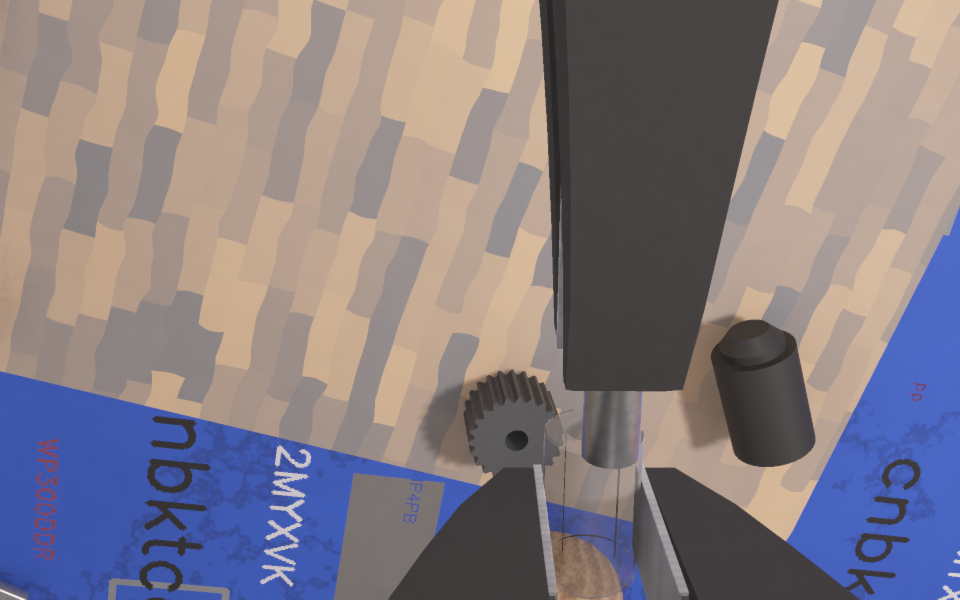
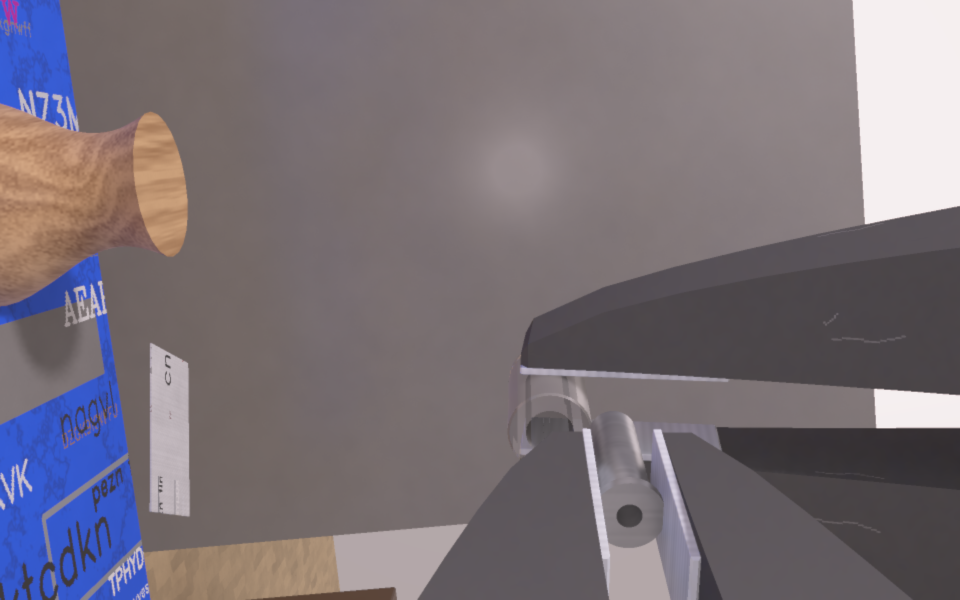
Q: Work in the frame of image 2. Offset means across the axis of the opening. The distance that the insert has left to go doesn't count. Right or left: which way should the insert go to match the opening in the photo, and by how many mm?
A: Left, 11 mm
